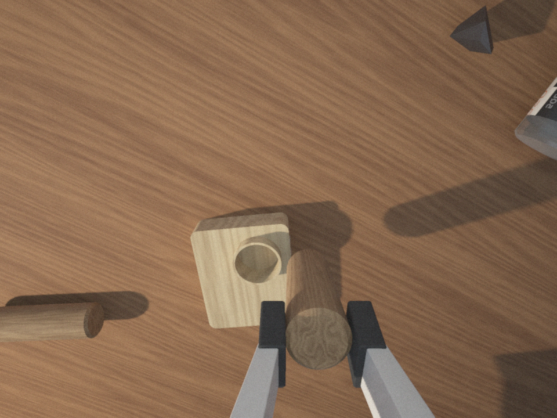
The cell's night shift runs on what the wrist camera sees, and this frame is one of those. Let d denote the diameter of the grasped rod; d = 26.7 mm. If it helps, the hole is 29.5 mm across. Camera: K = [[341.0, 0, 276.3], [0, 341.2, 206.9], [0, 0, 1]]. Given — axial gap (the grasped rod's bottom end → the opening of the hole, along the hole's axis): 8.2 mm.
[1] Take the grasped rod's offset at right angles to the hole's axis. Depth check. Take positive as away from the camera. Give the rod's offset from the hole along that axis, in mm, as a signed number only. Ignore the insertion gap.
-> -2.1
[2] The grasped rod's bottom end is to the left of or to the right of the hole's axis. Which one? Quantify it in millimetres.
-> 33.0 mm right
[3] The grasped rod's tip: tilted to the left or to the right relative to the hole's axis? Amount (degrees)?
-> 1° right
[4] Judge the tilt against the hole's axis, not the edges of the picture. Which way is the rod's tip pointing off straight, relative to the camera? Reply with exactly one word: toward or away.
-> away
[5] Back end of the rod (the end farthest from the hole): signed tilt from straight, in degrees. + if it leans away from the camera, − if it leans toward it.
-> -13°
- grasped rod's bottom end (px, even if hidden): (307, 268)
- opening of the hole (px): (256, 264)
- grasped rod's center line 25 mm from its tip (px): (309, 283)
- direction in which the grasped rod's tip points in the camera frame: [0.04, -0.16, 0.99]
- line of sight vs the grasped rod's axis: 19°
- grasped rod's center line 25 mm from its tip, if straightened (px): (310, 292)
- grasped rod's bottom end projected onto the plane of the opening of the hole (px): (306, 261)
